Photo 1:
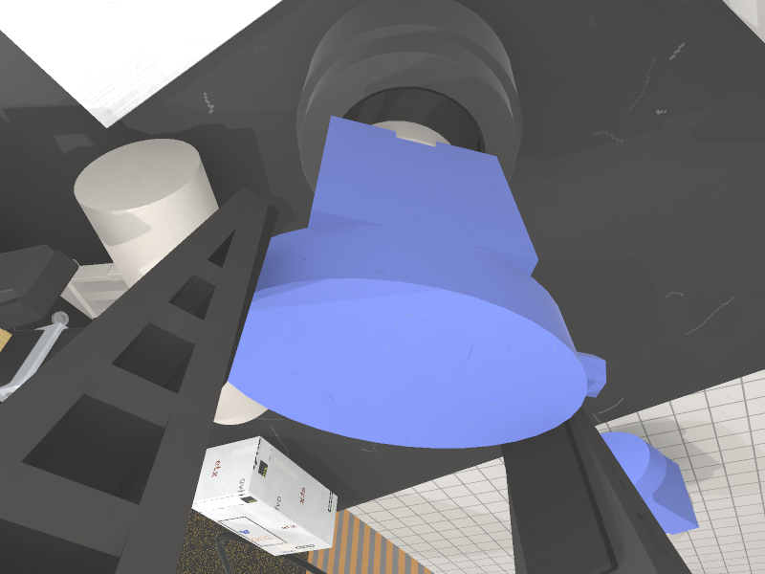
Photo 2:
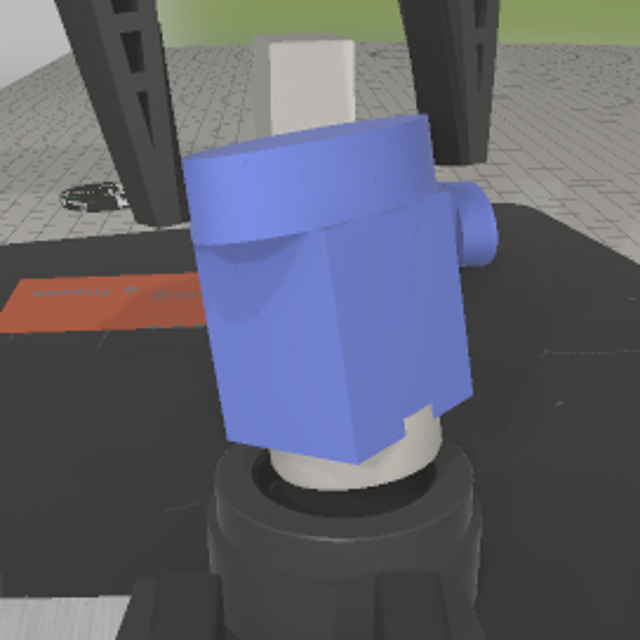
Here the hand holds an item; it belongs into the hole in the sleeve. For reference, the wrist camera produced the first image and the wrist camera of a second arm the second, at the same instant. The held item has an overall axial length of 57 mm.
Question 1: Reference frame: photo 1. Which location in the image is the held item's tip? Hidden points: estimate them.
[395, 186]

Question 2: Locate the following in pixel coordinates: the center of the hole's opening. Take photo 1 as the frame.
[407, 159]

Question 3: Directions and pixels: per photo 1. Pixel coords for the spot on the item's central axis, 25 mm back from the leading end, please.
[397, 247]

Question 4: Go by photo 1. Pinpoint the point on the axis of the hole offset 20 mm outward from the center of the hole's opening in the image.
[405, 217]

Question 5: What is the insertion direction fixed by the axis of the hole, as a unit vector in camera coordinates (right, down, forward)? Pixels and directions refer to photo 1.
[0.05, -0.72, 0.69]

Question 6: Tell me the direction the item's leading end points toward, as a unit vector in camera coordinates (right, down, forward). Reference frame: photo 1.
[0.00, -0.59, 0.81]

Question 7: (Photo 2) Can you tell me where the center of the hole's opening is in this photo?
[344, 469]

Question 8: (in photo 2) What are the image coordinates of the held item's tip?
[357, 456]

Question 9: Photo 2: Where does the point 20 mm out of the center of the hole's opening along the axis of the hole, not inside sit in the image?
[343, 370]

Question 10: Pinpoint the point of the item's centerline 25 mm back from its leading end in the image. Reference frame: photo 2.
[338, 321]

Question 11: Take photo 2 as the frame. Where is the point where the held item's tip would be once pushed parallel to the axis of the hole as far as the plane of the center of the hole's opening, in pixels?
[357, 479]

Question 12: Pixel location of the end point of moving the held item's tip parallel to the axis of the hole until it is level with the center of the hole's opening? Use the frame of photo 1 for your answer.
[396, 173]

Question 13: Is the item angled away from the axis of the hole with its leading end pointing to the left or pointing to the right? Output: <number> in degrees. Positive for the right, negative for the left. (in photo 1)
-3

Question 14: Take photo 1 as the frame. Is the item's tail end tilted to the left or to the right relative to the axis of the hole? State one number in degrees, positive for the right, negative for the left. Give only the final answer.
3

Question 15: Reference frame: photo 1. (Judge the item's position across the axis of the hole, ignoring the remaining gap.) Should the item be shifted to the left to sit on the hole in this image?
No

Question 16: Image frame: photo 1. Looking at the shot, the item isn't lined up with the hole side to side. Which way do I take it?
Right

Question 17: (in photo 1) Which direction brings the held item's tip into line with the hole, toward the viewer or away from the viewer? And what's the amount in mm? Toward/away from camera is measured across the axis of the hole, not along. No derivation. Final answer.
3.8 mm toward

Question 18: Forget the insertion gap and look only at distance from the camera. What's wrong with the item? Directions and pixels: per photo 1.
Too far from the camera.

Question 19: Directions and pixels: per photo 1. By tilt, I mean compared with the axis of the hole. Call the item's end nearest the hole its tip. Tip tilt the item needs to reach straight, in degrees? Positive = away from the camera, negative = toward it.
-10°

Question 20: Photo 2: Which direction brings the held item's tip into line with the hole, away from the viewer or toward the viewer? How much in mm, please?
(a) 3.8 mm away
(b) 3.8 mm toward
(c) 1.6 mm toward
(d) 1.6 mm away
a

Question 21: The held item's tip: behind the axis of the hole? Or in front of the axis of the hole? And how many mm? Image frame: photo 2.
3.8 mm in front

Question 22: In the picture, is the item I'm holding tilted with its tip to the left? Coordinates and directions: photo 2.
No

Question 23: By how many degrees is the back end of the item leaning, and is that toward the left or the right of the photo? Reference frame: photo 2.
8°, toward the left.
